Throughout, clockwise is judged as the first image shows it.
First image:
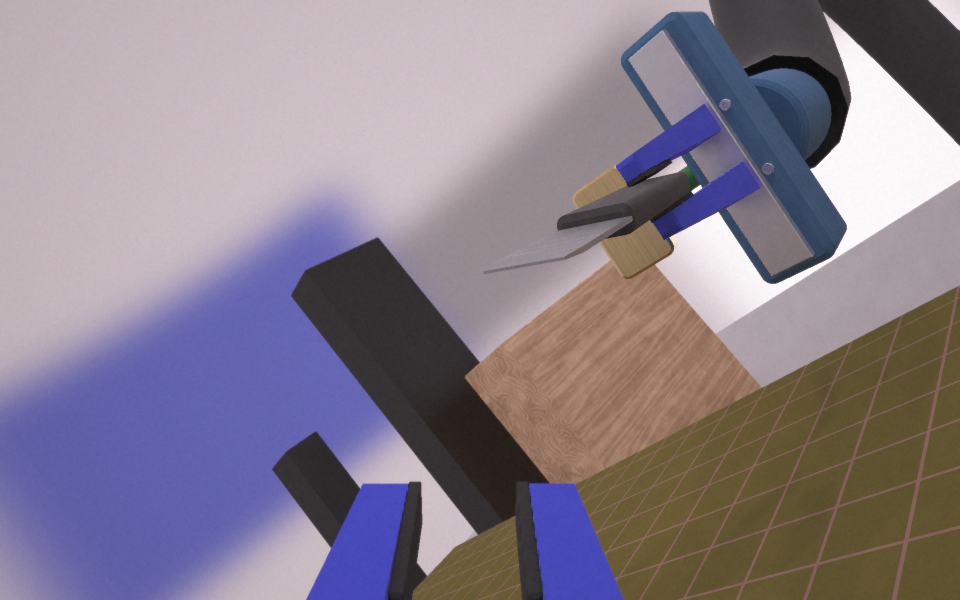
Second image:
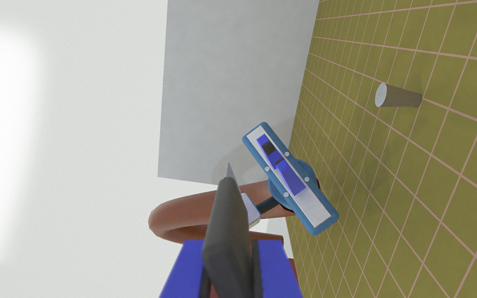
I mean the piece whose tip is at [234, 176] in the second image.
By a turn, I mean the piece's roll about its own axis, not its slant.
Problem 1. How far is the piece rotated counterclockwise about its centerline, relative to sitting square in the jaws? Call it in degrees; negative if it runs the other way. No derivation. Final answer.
-21
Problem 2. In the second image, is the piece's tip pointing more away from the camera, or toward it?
away
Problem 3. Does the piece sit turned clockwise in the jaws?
yes
